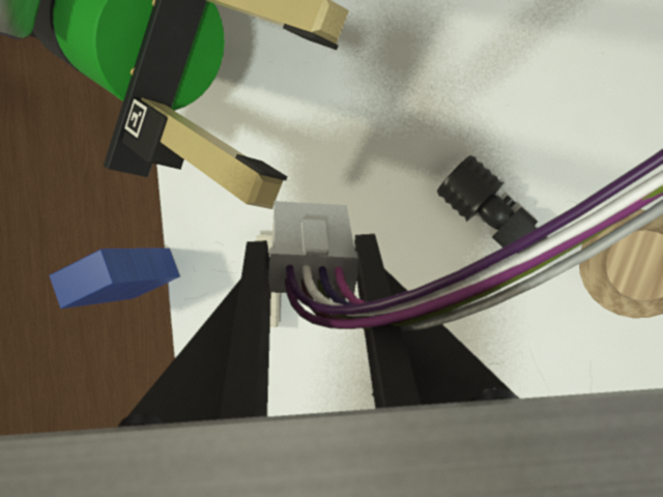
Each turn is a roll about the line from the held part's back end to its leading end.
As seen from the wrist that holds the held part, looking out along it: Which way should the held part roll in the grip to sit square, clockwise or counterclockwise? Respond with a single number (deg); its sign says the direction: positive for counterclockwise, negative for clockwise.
9

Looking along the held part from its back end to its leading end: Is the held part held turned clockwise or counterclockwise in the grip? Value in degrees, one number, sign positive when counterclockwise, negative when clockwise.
-9

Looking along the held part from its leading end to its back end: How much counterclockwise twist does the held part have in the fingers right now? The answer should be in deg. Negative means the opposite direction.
9

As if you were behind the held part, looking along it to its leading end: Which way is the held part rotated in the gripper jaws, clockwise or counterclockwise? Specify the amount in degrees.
clockwise, 9 deg
